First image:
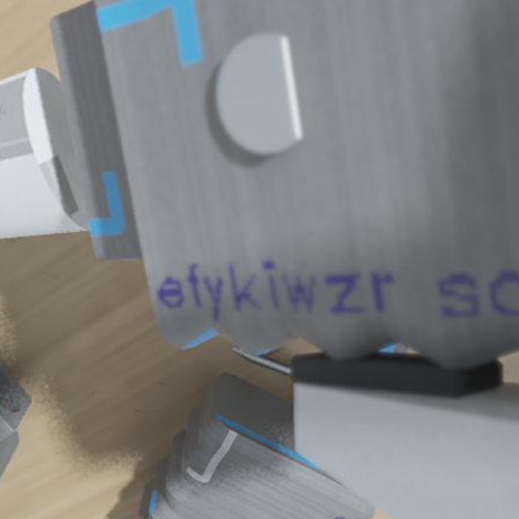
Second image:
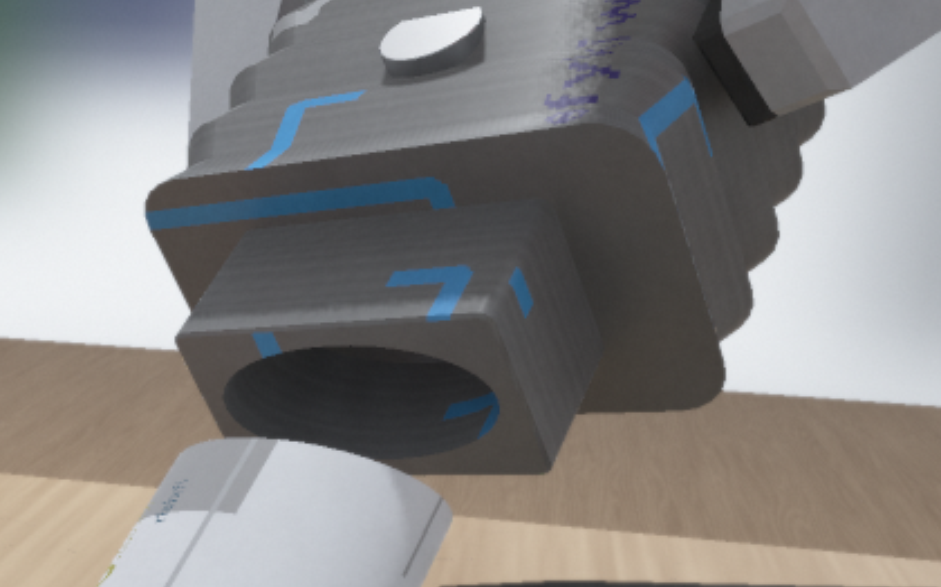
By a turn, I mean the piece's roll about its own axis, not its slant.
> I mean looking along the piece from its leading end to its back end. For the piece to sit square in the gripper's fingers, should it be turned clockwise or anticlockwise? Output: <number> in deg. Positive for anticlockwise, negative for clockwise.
15

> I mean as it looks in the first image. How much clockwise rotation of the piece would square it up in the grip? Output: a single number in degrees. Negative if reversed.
15

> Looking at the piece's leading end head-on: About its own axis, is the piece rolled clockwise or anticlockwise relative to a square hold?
Clockwise
